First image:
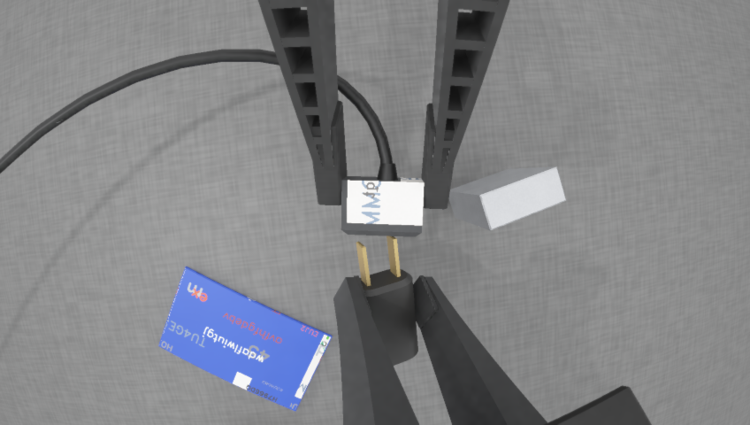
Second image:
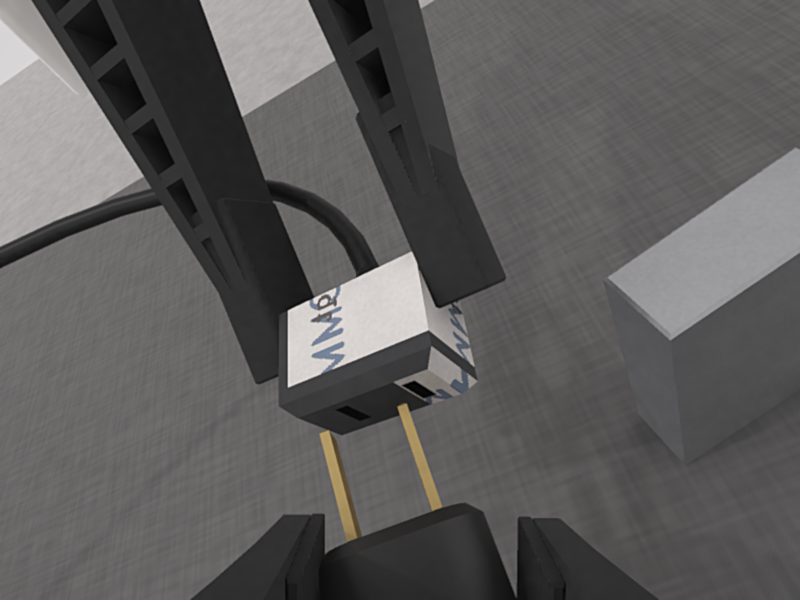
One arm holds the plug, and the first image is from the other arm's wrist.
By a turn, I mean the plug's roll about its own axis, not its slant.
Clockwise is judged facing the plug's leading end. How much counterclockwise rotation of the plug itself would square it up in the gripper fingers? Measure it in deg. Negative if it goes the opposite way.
4

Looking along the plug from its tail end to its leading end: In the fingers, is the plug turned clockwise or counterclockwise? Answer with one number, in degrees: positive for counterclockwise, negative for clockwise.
4

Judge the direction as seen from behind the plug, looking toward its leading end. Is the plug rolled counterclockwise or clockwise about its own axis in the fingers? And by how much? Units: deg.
counterclockwise, 4°
